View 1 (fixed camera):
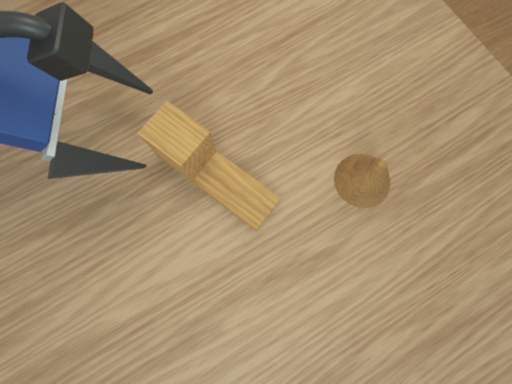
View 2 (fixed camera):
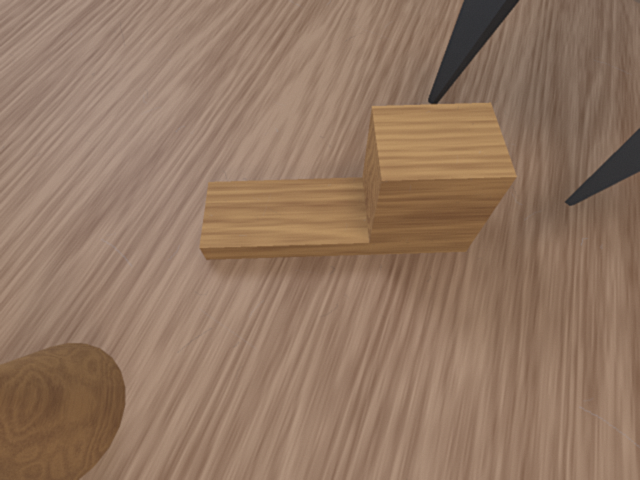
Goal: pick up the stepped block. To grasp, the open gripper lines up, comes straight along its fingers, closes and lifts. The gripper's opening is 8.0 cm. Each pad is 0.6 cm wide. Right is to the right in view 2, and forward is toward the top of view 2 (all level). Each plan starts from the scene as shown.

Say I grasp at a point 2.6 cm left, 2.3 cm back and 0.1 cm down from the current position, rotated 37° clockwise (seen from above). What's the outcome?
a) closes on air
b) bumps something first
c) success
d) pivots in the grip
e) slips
c

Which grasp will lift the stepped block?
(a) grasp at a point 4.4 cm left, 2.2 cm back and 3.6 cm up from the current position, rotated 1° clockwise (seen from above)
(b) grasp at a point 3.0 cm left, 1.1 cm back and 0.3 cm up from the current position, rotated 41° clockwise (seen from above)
(b)

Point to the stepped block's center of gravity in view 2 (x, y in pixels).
[385, 194]

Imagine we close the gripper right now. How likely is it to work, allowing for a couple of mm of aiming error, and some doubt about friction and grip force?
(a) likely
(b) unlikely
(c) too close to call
b

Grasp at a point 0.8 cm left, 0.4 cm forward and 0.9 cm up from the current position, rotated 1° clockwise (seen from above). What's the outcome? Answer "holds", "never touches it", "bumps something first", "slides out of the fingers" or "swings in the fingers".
slides out of the fingers

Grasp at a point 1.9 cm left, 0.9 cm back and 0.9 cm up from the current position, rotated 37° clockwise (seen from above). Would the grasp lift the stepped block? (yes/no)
yes
